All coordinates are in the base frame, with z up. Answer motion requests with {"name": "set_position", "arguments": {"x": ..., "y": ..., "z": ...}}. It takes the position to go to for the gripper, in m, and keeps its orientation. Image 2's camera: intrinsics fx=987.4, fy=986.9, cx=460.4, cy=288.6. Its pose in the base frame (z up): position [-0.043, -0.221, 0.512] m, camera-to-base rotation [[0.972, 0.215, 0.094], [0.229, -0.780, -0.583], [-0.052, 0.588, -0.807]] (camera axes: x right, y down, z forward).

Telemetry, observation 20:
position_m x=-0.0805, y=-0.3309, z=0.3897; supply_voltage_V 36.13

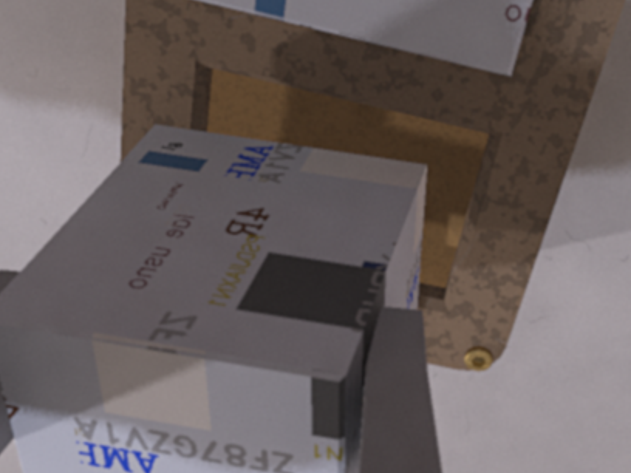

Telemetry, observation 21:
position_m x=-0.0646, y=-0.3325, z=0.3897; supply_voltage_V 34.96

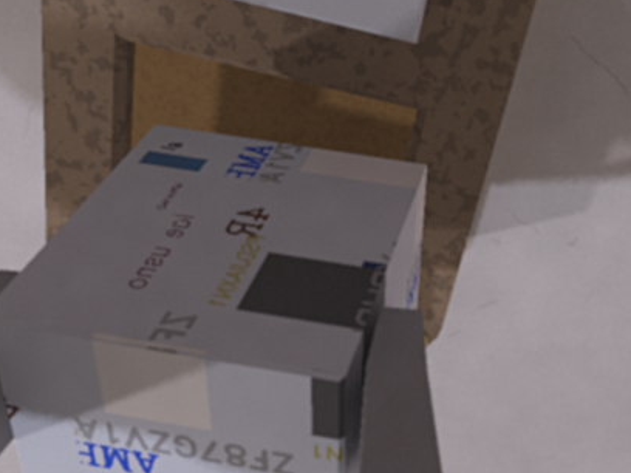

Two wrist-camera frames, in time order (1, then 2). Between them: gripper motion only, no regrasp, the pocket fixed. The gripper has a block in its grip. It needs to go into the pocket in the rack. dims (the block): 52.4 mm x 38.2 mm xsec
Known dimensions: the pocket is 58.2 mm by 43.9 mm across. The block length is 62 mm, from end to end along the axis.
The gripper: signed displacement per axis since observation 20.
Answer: x=0.0159, y=-0.0016, z=0.0000
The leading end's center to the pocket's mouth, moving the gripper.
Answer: {"name": "set_position", "arguments": {"x": -0.0746, "y": -0.3315, "z": 0.3744}}
